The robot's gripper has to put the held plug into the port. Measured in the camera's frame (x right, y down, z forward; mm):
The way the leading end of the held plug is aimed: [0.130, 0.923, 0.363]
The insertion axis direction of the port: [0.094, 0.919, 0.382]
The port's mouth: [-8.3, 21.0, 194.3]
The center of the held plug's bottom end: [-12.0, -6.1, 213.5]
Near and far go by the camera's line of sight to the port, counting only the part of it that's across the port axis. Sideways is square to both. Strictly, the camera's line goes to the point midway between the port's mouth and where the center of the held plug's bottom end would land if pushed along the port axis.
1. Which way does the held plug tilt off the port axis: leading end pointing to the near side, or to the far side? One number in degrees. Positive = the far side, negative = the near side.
-1
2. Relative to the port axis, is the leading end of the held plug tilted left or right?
Right
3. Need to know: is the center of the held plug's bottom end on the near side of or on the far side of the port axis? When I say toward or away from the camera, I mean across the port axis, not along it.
Far side
